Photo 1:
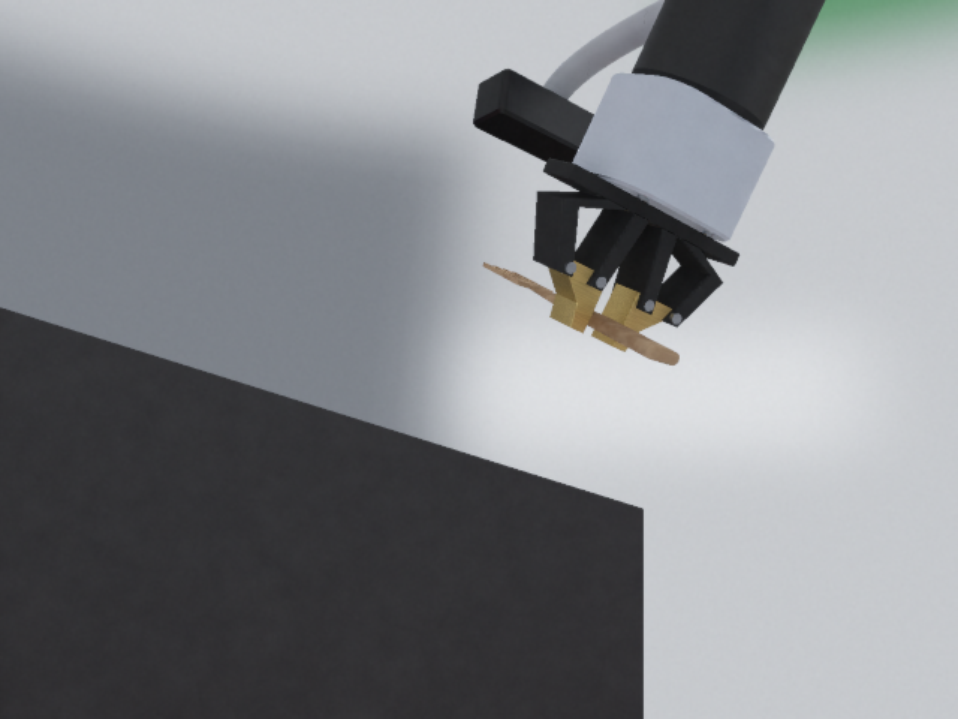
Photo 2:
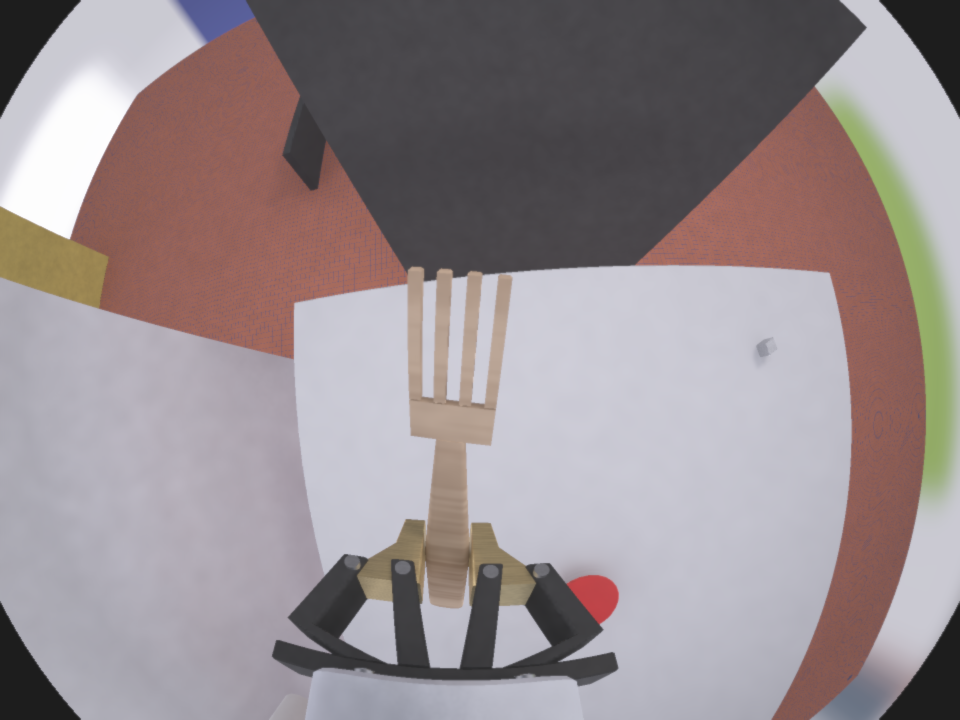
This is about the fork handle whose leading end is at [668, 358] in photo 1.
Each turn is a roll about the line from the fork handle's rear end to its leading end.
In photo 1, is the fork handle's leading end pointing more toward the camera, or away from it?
toward
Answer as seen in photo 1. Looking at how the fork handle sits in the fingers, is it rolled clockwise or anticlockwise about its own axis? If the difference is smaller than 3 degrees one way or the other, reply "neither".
anticlockwise
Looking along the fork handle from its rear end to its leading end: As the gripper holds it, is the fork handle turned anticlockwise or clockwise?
clockwise
